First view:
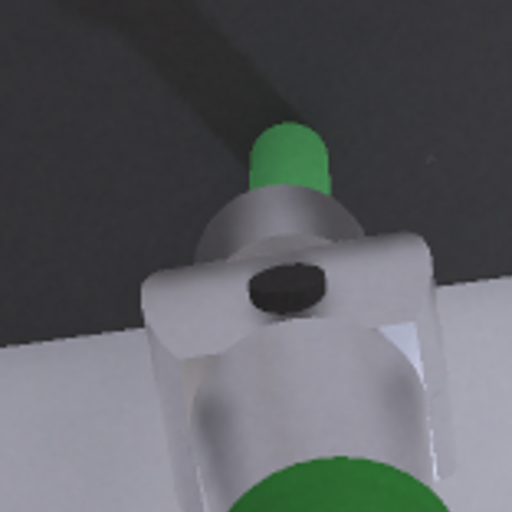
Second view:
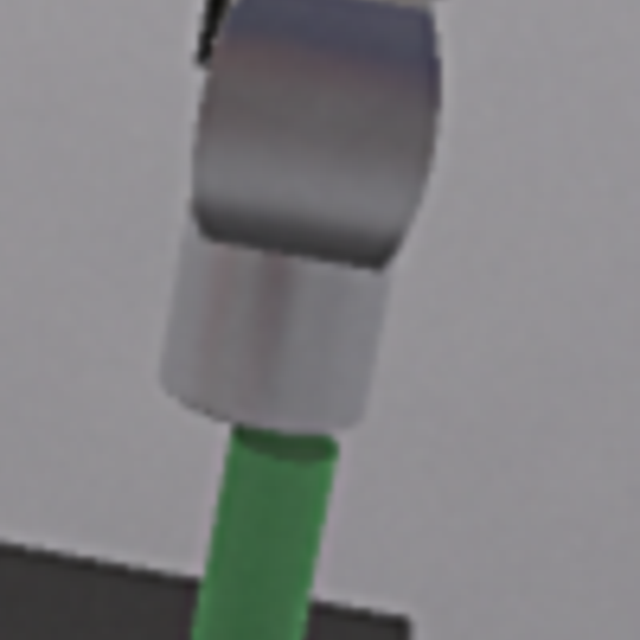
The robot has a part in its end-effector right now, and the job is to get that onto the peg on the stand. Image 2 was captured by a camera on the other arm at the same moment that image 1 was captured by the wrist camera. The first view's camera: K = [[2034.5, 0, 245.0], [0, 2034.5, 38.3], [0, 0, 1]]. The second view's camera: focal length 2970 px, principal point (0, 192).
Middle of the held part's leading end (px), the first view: (282, 268)
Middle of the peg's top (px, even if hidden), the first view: (291, 279)
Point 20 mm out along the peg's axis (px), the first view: (292, 370)
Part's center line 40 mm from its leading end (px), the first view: (318, 472)
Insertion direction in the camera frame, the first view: [0.02, -0.24, 0.97]
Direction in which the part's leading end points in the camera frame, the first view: [-0.04, -0.23, 0.97]
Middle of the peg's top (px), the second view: (285, 439)
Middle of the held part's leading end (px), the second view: (261, 396)
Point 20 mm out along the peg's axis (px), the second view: (334, 181)
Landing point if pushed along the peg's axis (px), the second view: (253, 435)
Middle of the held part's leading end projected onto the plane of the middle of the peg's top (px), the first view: (282, 255)
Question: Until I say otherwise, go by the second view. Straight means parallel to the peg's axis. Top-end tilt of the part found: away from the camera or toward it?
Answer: The top end is tilted 3° away from the camera.
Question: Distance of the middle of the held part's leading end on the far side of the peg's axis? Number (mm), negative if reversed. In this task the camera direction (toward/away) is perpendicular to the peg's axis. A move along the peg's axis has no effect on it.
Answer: -0.5
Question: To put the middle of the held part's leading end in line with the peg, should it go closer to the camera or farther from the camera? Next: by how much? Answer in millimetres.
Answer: Farther, 0.5 mm
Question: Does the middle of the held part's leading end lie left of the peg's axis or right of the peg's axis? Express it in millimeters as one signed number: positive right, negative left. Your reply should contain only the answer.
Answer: -2.3
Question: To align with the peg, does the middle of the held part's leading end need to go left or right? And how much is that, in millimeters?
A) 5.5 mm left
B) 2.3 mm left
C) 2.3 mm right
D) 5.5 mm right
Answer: C
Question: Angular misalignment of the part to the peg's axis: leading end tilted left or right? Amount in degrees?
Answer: 0 degrees
